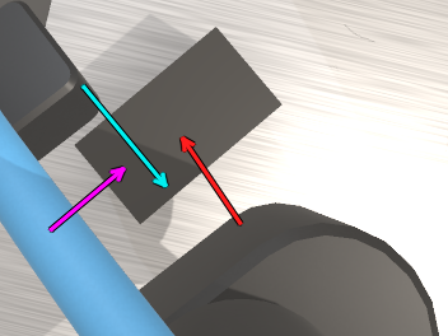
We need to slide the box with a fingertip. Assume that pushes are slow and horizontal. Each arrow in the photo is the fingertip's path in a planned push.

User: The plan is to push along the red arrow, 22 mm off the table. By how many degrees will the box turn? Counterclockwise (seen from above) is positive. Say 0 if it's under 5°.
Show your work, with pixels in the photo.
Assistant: The push goes from [240, 223] to [183, 138].
In the photo, it goes mostly up.
The center of mass is at [175, 126].
The push's line passes through the center of mass.
Pushing up, through the center of mass, slides it with almost no turn.
Answer: 0
